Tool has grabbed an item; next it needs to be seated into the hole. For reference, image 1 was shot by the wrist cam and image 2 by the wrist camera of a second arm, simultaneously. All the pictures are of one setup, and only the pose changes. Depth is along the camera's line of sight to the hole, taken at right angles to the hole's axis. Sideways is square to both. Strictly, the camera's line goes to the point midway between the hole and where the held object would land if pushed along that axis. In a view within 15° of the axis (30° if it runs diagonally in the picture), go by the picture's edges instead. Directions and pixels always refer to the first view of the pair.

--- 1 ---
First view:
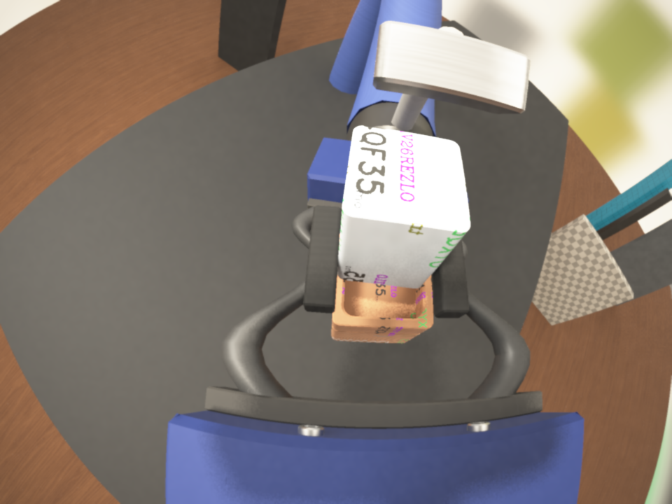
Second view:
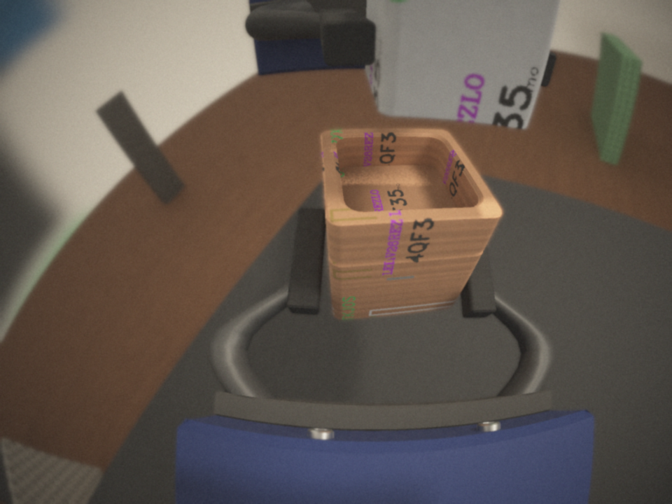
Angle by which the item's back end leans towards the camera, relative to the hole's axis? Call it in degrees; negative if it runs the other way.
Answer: 0.0
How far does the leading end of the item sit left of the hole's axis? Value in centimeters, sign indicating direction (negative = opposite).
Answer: 0.5
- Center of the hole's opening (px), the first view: (384, 278)

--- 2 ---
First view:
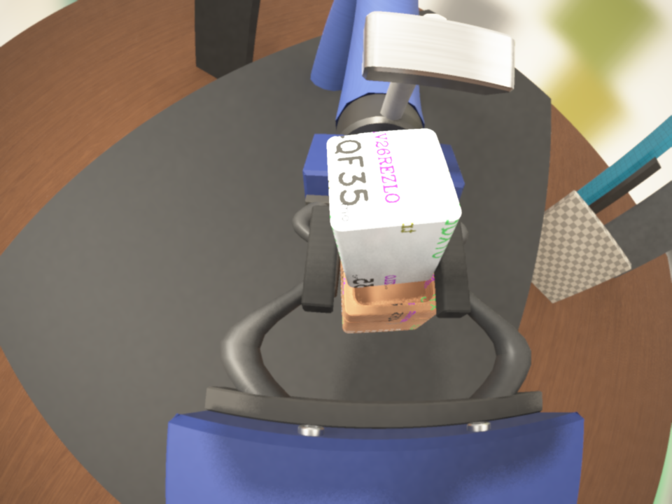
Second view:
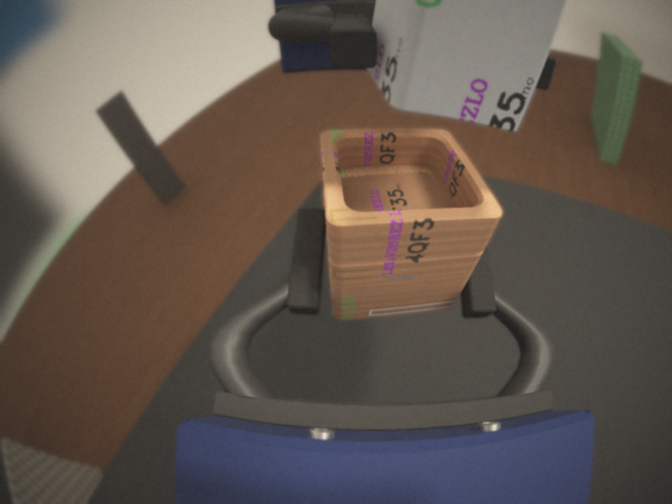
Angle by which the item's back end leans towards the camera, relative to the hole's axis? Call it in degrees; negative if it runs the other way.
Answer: 2.9
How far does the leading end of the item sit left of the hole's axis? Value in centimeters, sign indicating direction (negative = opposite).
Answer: 0.5
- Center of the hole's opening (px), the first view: (392, 265)
